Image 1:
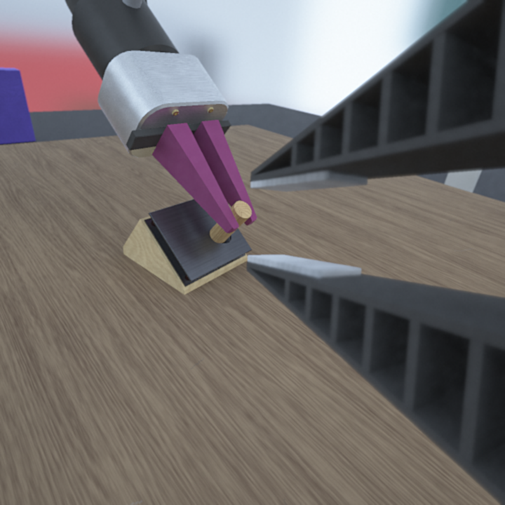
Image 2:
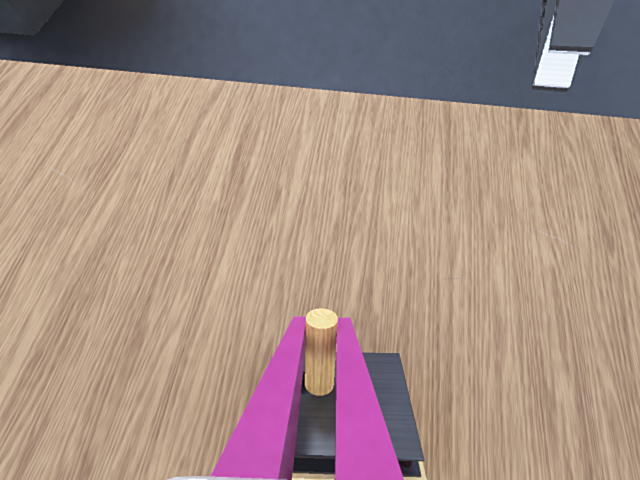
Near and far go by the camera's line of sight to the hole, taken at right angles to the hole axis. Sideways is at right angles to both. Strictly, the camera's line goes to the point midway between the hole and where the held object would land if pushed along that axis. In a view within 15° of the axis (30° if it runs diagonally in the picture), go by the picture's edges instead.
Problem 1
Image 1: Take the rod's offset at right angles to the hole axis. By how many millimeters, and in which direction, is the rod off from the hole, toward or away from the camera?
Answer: 4.4 mm toward the camera
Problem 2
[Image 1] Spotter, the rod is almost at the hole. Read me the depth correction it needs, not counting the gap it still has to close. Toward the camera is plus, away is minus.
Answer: -4.4 mm
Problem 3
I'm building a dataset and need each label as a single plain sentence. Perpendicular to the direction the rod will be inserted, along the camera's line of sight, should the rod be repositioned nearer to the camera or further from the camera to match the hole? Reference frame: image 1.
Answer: It should be repositioned further from the camera.
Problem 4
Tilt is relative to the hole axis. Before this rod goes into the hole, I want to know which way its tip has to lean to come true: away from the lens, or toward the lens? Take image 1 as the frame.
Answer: Toward the lens
